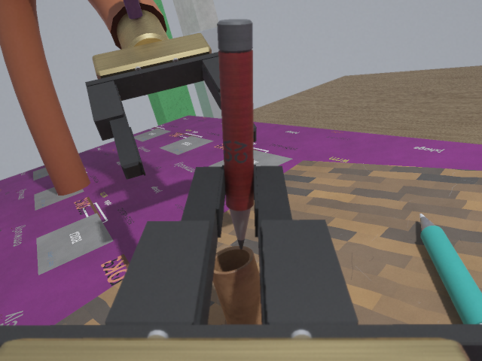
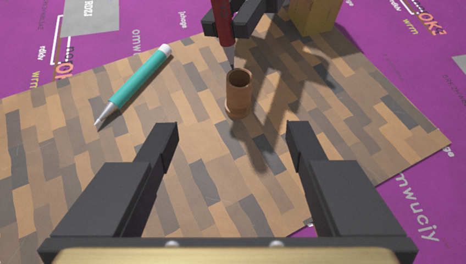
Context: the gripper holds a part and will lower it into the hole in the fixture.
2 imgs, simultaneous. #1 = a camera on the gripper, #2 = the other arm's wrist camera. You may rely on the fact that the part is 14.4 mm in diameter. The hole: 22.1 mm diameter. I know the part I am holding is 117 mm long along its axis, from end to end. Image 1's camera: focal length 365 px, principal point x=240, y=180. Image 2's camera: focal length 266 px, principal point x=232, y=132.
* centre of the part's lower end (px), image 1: x=241, y=248
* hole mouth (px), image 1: x=230, y=258
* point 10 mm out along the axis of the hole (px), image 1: x=225, y=243
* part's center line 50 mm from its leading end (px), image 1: x=238, y=168
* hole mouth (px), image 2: x=239, y=77
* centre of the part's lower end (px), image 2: x=232, y=69
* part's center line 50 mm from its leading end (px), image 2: x=223, y=20
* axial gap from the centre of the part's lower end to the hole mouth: 0.64 cm
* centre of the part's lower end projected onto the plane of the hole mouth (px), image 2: x=232, y=74
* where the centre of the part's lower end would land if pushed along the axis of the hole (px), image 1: x=244, y=258
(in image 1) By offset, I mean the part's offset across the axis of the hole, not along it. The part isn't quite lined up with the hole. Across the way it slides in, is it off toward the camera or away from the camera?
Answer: toward
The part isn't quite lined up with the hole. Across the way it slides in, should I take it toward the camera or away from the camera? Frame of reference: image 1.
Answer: away
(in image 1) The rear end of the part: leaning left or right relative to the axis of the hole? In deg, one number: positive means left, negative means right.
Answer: -11.4
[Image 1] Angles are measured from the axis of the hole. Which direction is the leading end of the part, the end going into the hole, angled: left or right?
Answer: left
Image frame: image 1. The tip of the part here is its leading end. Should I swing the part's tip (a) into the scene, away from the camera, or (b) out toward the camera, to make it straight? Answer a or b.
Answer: b
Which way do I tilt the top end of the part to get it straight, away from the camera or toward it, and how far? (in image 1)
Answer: Away from the camera, 9.9 degrees
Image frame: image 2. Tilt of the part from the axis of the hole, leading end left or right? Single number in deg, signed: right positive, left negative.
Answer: +10.2
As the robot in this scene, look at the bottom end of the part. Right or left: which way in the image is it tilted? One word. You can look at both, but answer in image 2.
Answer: right
